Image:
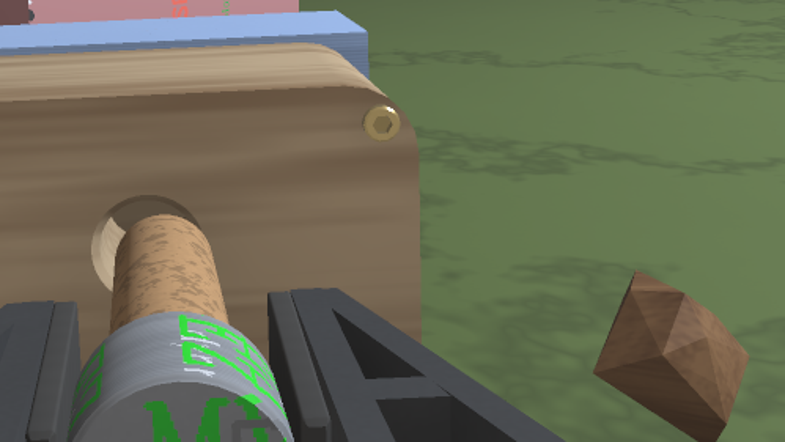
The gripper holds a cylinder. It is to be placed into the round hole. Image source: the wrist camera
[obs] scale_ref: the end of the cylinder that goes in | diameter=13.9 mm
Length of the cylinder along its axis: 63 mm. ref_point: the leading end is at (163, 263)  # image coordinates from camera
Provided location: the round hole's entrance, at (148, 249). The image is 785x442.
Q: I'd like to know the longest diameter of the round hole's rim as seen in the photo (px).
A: 97
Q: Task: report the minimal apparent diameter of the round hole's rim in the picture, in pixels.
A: 93
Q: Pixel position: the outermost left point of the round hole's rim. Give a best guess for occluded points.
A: (99, 251)
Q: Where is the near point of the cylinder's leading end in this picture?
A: (162, 214)
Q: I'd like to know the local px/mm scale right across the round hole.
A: 6.9
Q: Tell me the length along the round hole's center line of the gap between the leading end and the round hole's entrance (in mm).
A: 3.5
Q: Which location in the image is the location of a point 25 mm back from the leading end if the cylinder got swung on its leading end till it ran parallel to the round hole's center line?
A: (167, 339)
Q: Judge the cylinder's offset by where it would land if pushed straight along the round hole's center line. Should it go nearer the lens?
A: Yes
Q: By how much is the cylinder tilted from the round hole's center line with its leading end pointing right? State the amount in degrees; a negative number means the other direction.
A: -1
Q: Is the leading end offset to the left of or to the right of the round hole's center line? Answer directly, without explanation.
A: Right
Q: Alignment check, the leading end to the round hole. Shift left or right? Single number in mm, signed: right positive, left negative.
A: -2.2
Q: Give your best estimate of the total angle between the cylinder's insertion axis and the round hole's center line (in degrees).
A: 4
